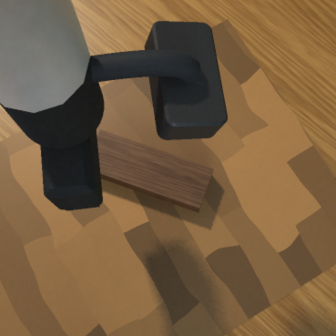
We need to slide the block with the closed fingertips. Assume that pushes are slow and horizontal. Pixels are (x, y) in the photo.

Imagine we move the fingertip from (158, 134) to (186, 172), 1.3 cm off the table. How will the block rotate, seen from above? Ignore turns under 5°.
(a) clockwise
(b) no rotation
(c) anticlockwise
a
